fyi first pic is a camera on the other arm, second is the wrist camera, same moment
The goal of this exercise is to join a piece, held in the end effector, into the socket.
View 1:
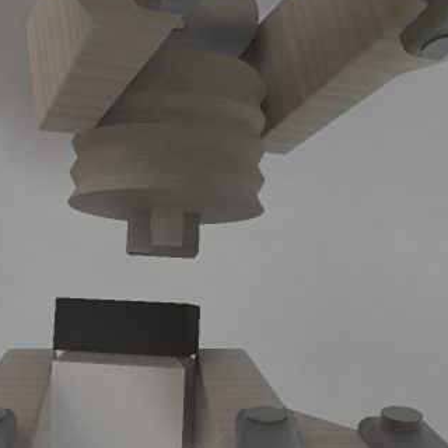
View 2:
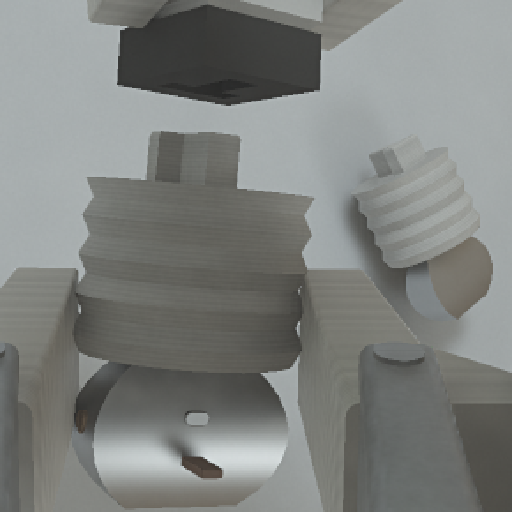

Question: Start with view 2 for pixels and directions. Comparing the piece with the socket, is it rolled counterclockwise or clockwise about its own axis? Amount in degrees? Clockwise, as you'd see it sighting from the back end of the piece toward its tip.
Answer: counterclockwise, 12.5°

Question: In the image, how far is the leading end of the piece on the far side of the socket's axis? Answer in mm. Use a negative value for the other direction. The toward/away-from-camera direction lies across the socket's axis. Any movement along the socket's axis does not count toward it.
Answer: -7.3

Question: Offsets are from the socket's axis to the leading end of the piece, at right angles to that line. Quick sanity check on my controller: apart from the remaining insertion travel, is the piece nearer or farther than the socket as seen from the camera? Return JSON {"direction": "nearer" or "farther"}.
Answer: {"direction": "nearer"}

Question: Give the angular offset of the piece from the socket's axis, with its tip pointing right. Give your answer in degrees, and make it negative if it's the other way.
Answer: +2.1

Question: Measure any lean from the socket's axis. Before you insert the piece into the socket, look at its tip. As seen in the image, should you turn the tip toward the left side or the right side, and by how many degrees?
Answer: The left side, 2.1 degrees
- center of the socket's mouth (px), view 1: (132, 301)
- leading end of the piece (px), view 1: (164, 251)
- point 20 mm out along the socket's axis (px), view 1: (138, 171)
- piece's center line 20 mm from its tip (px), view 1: (169, 119)
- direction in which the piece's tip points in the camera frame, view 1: [-0.05, 0.98, -0.19]
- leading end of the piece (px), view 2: (206, 135)
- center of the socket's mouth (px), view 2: (216, 87)
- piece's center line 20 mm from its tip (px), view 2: (191, 299)
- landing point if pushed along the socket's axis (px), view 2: (209, 75)
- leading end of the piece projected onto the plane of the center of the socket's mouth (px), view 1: (161, 302)

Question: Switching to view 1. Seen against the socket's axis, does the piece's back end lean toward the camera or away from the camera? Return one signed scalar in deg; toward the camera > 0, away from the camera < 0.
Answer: -4.8
